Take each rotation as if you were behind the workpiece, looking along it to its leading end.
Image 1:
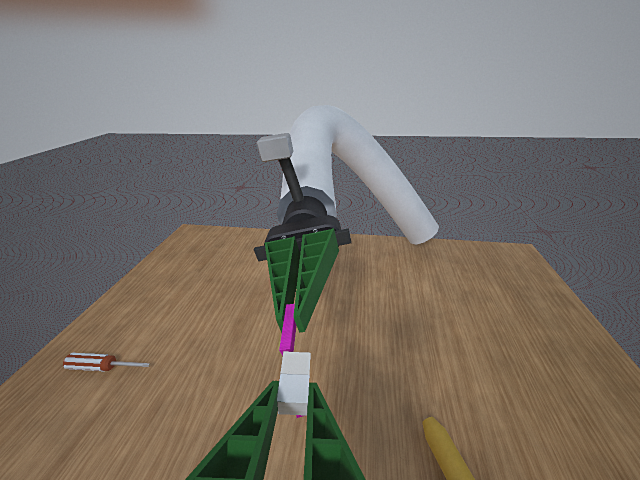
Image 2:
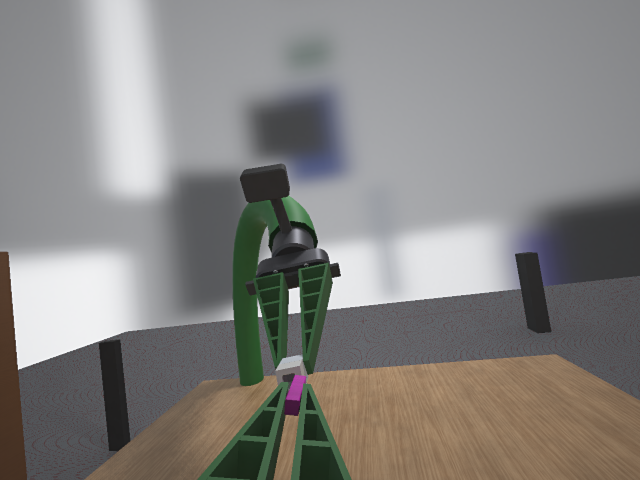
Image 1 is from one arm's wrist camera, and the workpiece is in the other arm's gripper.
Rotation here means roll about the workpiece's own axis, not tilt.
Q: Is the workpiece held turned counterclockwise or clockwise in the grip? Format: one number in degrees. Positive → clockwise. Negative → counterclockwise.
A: 0
